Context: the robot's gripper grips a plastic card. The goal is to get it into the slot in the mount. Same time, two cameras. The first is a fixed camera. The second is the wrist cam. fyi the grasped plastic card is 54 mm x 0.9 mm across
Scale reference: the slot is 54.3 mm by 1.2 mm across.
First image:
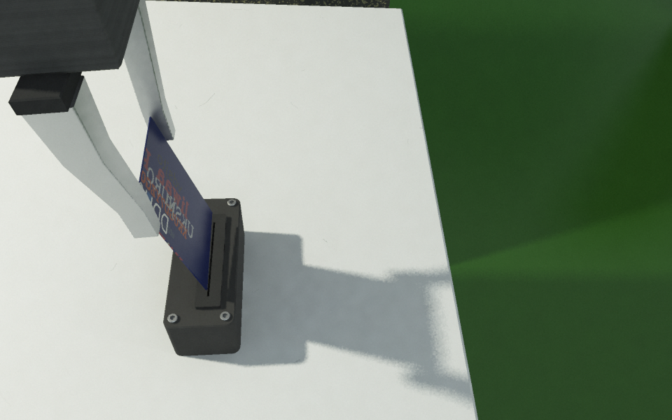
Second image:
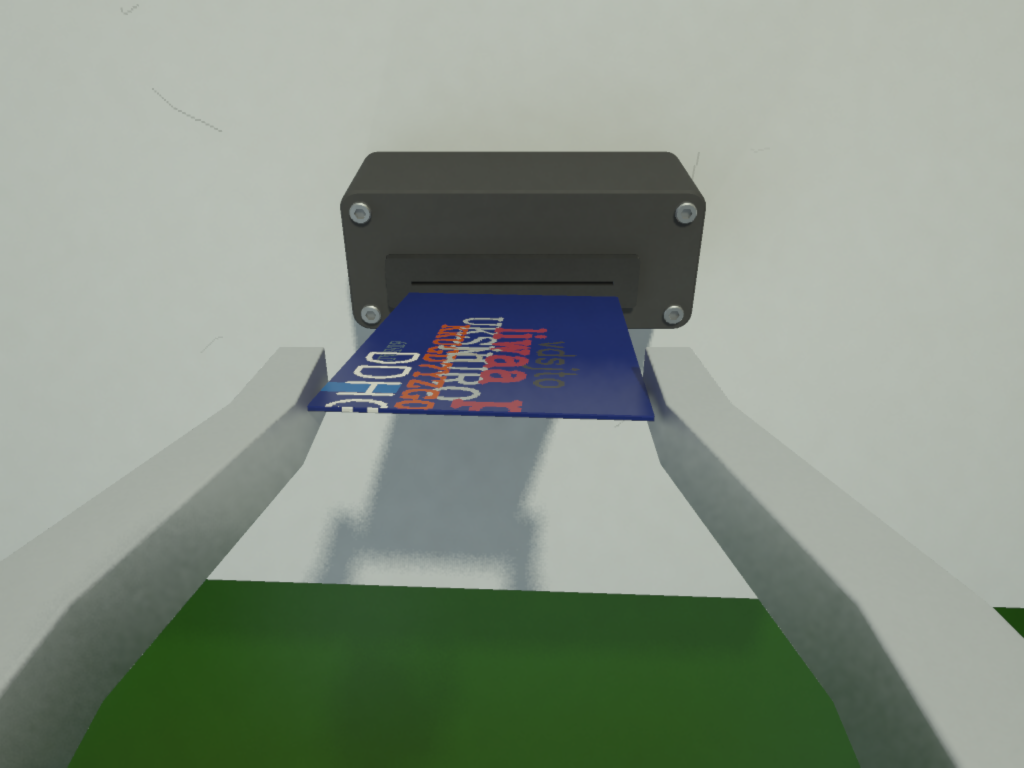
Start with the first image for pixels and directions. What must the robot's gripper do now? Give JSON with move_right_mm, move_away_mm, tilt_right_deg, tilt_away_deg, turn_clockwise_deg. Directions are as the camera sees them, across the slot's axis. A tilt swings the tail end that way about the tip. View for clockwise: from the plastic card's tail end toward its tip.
{"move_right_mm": 0.1, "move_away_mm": -0.1, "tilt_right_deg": 14, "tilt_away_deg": 0, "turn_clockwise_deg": 0}
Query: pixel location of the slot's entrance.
(211, 257)
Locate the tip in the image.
(209, 249)
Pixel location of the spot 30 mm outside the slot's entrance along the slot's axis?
(204, 227)
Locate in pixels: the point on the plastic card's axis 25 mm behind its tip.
(193, 227)
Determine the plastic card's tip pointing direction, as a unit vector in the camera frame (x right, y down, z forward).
[0.17, 0.56, 0.81]
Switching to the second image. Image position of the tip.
(512, 296)
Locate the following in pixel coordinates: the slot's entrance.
(512, 283)
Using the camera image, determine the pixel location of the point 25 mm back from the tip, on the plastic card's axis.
(506, 319)
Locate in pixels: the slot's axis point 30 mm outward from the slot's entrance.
(512, 336)
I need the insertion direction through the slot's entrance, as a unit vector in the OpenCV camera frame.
[0.00, -0.52, 0.85]
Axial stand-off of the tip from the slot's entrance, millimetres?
8.1 mm
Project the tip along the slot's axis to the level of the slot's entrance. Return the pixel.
(512, 283)
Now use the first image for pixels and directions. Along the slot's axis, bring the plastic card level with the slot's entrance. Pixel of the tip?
(211, 257)
